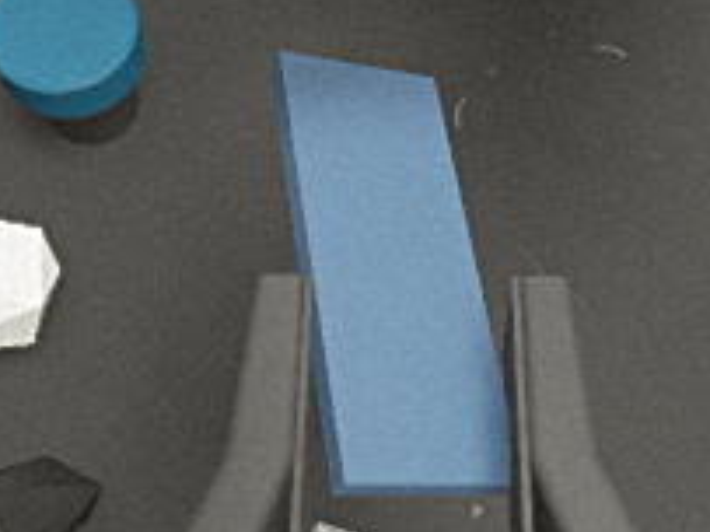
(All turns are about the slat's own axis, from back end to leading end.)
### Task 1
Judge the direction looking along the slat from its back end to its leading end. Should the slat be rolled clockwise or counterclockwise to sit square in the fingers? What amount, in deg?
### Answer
Counterclockwise, 25°

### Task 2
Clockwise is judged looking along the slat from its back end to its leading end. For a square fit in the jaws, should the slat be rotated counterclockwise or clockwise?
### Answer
Counterclockwise

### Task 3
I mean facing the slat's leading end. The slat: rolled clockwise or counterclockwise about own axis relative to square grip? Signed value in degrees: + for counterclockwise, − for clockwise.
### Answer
25
